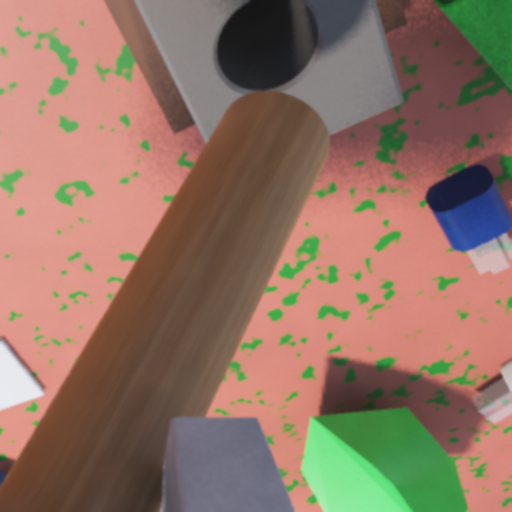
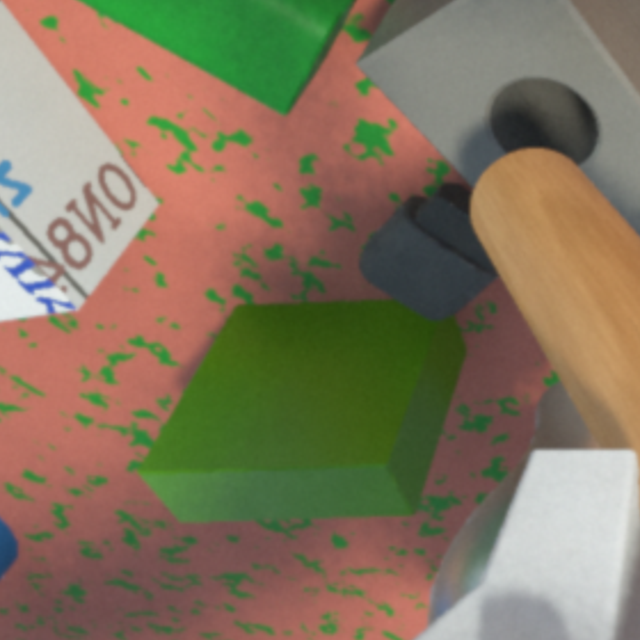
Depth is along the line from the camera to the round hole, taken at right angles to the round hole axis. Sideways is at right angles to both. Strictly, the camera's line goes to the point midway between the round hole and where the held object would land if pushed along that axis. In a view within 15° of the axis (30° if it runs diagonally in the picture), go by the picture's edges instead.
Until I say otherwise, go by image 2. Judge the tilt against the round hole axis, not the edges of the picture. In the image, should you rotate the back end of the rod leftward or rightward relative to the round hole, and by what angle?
Leftward, 21°
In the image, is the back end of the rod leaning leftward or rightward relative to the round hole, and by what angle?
Rightward, 21°
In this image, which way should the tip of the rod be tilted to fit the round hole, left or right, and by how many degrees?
Right, 21 degrees
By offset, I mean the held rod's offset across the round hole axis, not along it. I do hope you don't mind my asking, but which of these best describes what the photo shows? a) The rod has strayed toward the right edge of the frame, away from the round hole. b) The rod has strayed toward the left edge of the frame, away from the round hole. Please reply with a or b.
a
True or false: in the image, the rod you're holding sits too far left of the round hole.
False
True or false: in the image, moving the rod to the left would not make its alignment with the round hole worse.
True
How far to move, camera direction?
3.8 mm away from the camera.
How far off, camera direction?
3.8 mm too close to the camera.
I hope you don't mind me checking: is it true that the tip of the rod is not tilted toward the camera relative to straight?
Yes
